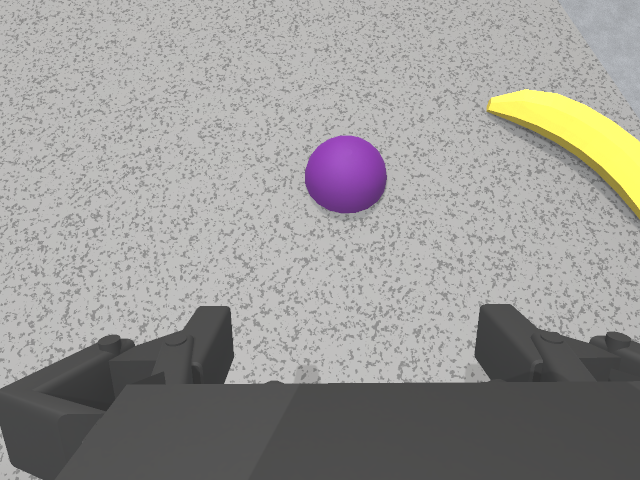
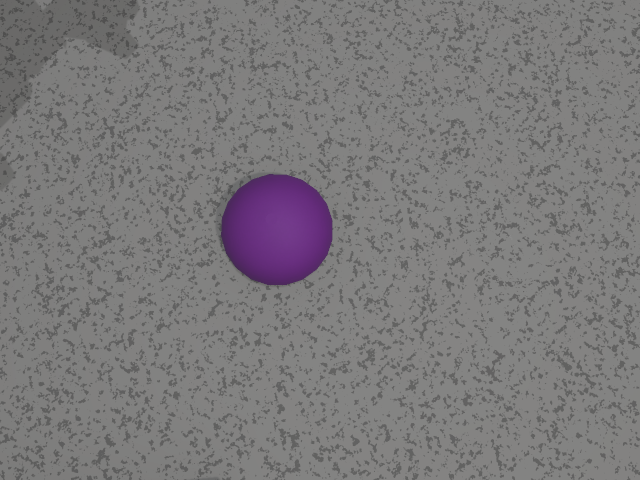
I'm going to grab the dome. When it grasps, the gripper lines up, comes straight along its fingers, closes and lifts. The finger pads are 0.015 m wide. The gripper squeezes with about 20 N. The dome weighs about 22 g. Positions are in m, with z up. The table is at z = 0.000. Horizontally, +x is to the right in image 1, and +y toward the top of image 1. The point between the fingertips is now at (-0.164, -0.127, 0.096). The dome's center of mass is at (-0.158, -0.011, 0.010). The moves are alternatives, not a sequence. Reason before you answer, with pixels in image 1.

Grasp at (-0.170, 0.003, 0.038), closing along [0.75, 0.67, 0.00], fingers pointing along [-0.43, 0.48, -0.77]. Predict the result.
Open fingertips: (280, 154) and (372, 89)
Their height above the table: 0.038 m
Way in: clear.
Between the pads: nothing. They close 0.011 m to the side of it.
Answer: The fingers miss it, and close on air.

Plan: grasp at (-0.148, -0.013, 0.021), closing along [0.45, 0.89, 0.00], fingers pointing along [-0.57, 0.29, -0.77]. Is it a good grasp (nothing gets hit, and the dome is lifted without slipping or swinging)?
Open fingertips: (338, 208) and (387, 120)
Their height above the table: 0.021 m
Way in: clear.
The fingers overlap it by 0.004 m from their tips.
They meet a corner or a slope.
That's too steep for friction to hold.
Answer: No.
